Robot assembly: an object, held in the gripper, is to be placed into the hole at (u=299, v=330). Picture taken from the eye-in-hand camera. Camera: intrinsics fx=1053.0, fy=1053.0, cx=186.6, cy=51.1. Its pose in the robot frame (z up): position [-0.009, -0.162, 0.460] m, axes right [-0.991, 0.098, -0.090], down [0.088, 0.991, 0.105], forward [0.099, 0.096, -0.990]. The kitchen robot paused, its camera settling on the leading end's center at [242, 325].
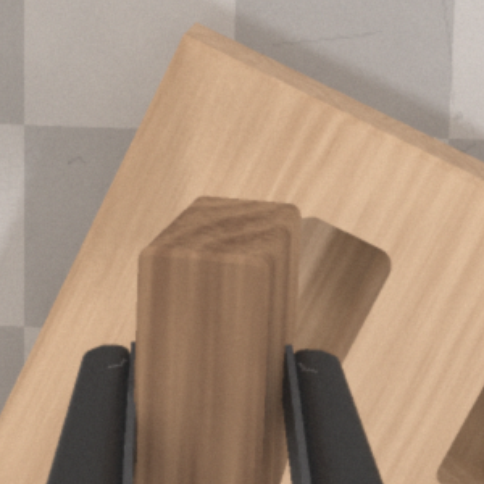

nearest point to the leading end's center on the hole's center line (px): [303, 430]
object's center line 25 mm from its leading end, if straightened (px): [234, 402]
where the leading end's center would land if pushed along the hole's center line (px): [250, 246]
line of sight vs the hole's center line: 20.8°
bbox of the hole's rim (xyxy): [203, 209, 398, 448]
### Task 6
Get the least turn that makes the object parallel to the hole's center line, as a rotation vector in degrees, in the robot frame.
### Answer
[-2, -8, 0]
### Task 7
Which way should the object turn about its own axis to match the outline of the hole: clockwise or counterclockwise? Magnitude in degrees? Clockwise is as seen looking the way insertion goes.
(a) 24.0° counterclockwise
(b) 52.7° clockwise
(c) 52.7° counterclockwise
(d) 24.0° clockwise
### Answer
d
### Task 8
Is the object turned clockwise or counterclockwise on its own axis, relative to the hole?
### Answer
counterclockwise
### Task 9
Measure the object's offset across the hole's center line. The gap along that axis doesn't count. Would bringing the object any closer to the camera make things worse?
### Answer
Yes
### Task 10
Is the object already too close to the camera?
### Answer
Yes
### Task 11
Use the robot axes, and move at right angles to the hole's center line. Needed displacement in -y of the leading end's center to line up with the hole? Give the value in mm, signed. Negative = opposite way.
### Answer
-16
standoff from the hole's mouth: 38 mm
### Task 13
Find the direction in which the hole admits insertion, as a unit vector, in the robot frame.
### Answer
[0.00, 0.00, -1.00]
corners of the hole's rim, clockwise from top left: [301, 209], [398, 257], [297, 448], [203, 401]
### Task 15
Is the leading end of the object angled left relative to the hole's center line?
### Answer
no
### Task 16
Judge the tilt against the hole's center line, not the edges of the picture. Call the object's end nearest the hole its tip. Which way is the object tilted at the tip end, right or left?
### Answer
Right
